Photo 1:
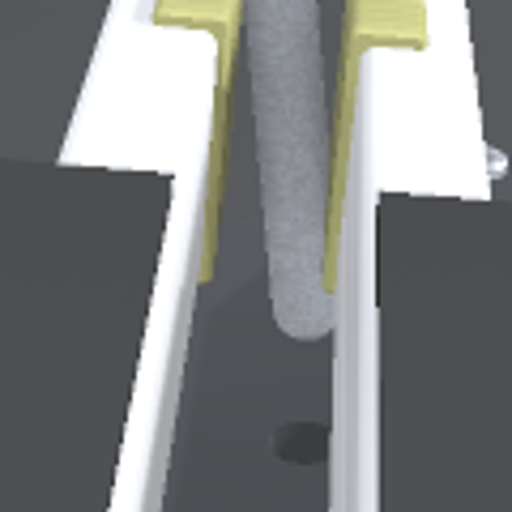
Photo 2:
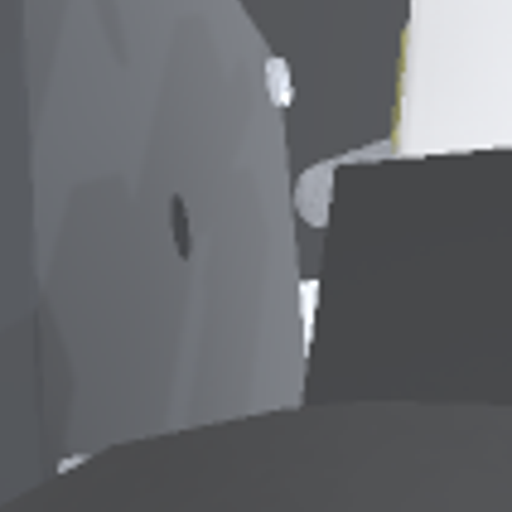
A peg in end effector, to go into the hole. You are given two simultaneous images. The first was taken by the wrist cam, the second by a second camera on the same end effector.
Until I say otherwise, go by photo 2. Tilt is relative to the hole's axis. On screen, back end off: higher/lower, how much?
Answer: Higher, 10°
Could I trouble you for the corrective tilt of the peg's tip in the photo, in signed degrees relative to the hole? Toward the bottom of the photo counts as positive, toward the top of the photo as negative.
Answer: -10°
